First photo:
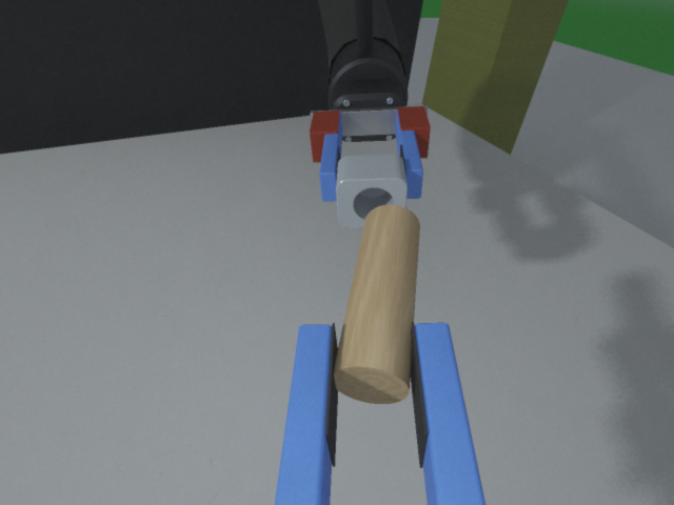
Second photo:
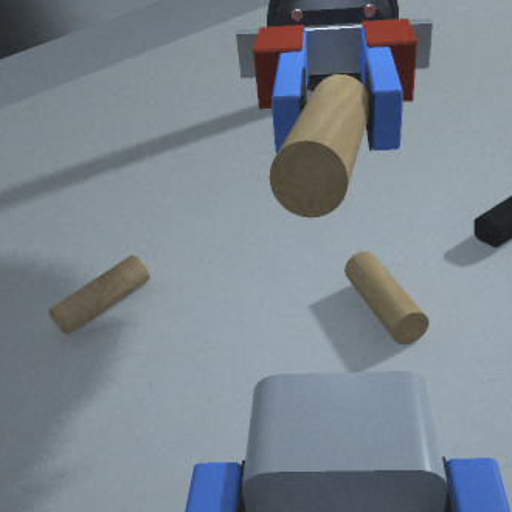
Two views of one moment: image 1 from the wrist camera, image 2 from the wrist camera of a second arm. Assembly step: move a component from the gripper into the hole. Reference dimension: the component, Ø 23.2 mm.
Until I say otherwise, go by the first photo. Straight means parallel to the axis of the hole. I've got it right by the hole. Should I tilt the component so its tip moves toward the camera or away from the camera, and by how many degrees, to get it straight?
Tip away from the camera, 3°
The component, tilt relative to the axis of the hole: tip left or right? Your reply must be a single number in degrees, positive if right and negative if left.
+9
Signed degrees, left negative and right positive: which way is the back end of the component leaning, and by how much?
-9°
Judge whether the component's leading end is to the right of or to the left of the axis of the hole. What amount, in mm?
8.4 mm right
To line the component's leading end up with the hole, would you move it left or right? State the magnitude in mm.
8.4 mm left
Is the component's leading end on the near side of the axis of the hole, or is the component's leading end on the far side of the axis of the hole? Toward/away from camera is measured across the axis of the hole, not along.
near side
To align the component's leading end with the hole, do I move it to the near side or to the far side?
far side
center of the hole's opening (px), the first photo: [373, 204]
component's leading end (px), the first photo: [391, 226]
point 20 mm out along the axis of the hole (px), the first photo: [374, 225]
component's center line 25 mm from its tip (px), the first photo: [385, 270]
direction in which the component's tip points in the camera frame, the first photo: [0.18, -0.71, 0.68]
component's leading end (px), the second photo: [308, 180]
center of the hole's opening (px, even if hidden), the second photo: [337, 422]
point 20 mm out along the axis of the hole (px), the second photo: [335, 367]
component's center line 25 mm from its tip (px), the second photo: [321, 150]
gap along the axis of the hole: 63.5 mm
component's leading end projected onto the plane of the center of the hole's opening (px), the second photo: [302, 316]
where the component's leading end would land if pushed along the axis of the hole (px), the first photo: [384, 152]
